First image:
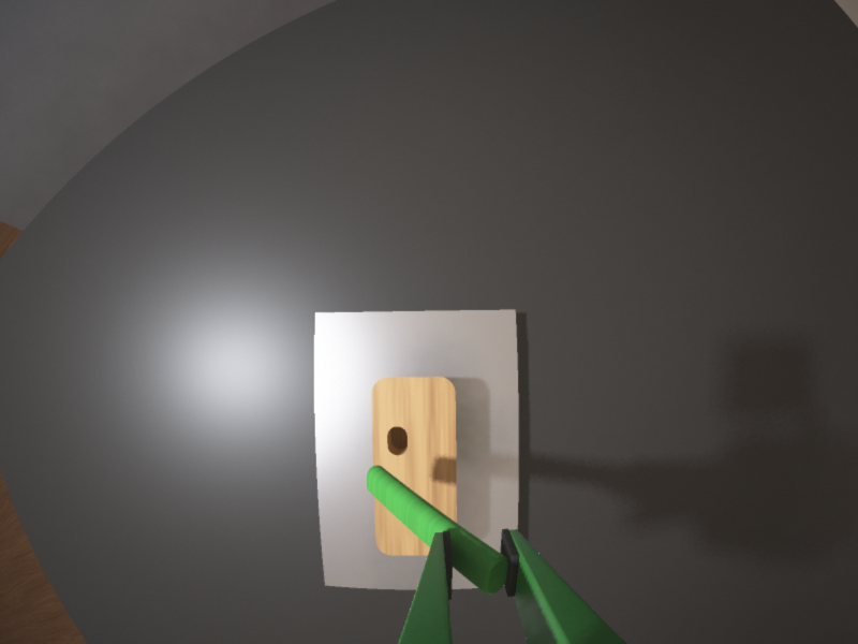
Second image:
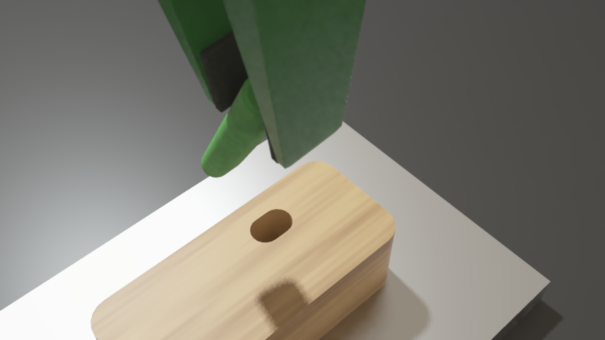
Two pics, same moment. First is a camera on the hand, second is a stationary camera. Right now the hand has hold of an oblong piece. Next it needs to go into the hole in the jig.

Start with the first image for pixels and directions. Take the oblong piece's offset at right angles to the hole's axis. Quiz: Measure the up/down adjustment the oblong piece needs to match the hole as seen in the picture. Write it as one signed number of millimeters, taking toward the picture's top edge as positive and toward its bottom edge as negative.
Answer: +10.5 mm

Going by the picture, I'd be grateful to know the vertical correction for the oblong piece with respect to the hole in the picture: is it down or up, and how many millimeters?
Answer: Up, 10.5 mm

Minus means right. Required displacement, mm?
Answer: -6.3 mm

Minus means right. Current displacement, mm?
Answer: 6.3 mm

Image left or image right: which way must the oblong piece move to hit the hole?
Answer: Image right

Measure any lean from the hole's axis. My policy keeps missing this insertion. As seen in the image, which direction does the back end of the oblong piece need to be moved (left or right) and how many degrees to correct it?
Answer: Left, 32 degrees

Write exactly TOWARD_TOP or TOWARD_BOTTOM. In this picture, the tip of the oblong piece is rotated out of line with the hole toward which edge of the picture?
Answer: TOWARD_TOP
